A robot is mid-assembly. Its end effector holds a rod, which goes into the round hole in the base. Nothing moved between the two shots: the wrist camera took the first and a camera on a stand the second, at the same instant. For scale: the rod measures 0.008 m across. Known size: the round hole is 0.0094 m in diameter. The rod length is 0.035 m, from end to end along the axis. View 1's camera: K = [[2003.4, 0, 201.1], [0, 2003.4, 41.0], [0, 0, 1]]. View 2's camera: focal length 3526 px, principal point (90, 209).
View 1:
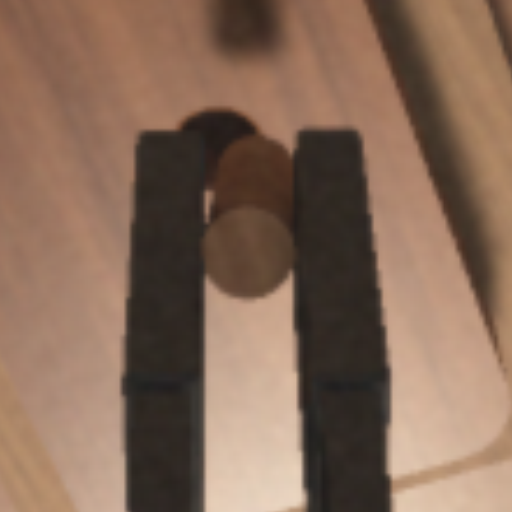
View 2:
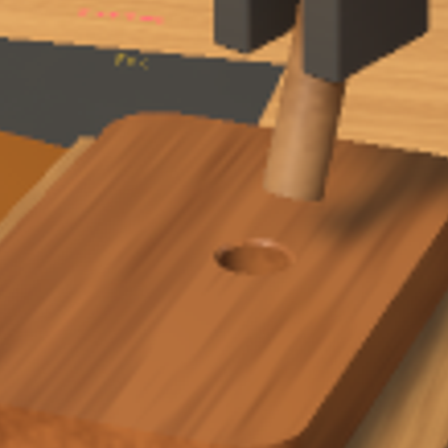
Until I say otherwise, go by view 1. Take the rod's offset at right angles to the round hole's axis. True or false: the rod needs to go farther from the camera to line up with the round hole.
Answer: True

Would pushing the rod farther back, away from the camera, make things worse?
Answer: No

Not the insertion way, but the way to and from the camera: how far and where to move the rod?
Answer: 2.4 mm farther from the camera

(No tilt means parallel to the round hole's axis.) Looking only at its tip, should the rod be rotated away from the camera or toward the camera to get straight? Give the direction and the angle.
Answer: Toward the camera, 19°

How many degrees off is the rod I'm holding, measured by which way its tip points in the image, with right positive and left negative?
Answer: 2°

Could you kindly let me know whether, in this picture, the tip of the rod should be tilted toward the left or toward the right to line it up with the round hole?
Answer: The tip should be tilted toward the left.

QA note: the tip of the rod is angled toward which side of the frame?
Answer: Right

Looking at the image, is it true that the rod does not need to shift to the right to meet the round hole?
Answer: Yes
